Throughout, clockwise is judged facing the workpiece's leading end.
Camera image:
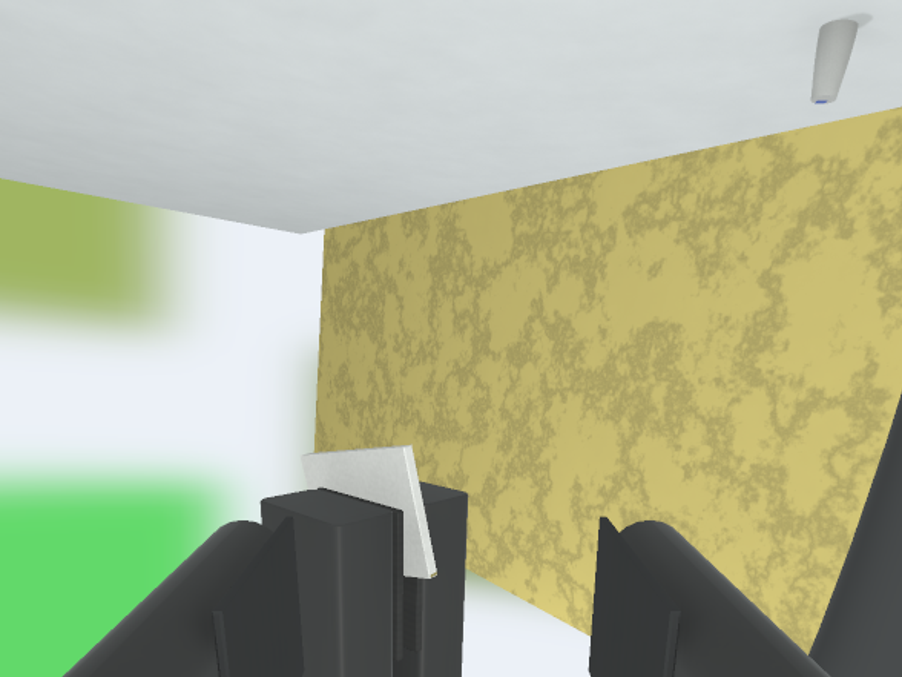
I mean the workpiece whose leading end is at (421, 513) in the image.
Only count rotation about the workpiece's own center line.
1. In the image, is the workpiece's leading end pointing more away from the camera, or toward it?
toward
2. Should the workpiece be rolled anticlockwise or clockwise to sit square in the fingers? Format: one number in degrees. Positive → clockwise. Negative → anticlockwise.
6
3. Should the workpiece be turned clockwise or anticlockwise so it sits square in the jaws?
clockwise
